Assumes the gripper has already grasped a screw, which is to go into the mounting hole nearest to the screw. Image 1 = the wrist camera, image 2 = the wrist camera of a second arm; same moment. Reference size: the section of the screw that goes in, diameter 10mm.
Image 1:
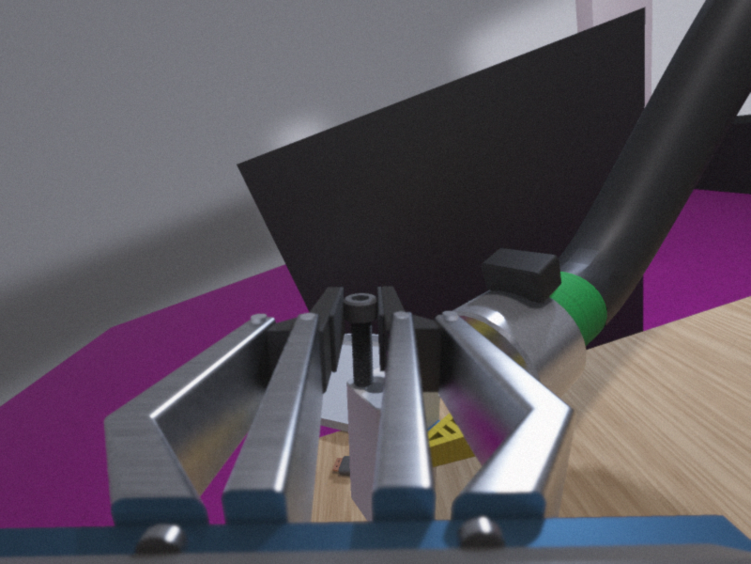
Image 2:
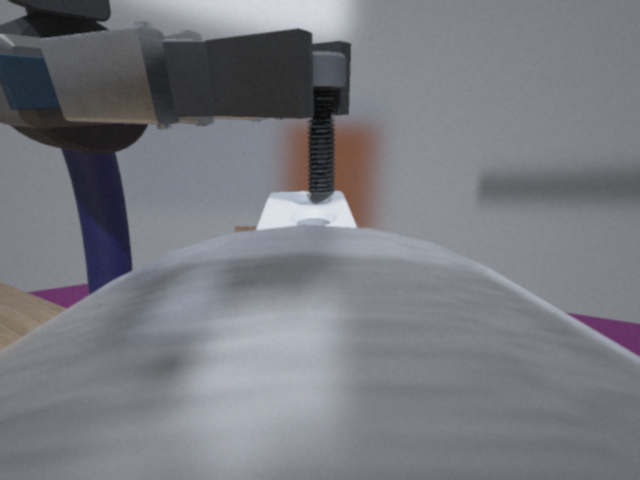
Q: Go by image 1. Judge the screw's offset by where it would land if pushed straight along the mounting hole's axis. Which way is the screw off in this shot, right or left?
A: It's off to the left.
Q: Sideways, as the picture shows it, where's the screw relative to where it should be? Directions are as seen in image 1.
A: Too far left
